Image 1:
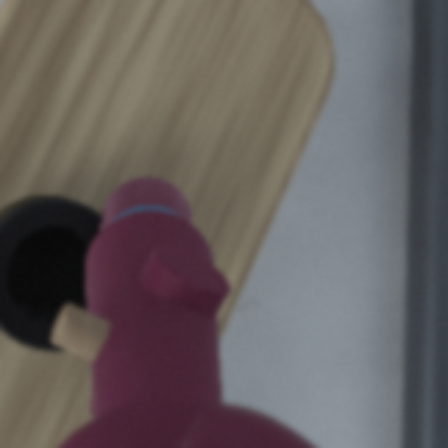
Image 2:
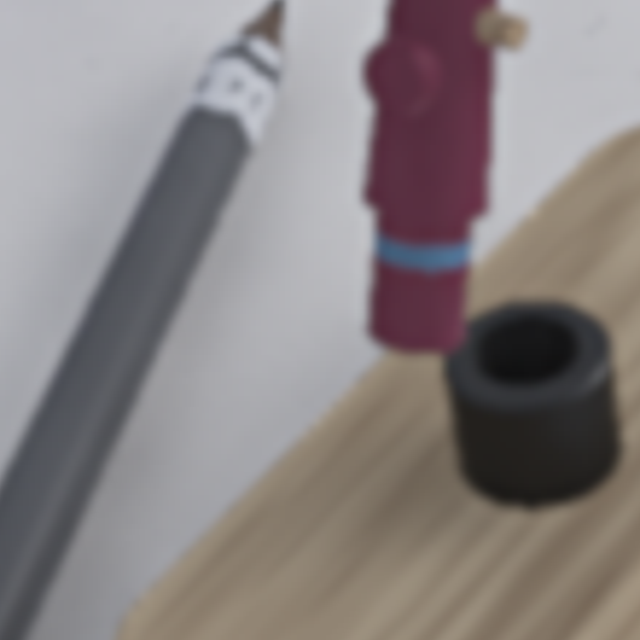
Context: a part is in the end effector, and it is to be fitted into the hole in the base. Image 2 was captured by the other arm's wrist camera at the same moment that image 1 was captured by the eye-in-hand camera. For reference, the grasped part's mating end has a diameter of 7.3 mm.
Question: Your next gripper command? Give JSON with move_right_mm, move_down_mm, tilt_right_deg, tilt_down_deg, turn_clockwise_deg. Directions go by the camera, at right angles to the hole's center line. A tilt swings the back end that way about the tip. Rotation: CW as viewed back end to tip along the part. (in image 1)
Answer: {"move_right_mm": -6.9, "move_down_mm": 5.0, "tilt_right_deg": 8, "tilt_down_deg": -19, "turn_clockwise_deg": 0}

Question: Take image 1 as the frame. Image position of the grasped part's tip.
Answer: (146, 217)

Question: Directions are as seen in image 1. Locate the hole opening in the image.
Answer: (55, 274)

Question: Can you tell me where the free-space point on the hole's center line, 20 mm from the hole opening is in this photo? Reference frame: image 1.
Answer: (83, 302)

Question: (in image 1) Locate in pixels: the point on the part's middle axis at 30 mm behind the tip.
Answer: (158, 416)

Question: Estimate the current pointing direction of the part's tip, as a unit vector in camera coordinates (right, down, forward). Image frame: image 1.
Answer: [0.01, -0.22, 0.97]

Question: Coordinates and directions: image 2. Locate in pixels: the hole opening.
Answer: (526, 350)

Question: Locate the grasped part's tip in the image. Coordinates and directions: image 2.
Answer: (414, 336)

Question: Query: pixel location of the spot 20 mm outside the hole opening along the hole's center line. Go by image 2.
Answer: (497, 136)

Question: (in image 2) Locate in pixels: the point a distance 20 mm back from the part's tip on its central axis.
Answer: (436, 73)

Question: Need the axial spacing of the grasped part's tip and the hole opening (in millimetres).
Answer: 6 mm

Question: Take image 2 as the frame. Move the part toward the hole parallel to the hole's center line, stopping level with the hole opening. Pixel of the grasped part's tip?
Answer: (424, 393)

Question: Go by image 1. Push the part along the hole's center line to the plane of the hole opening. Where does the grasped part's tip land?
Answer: (135, 214)

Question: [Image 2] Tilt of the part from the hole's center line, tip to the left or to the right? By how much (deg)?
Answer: Left, 13°

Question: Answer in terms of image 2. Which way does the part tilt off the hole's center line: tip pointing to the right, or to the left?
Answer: Left
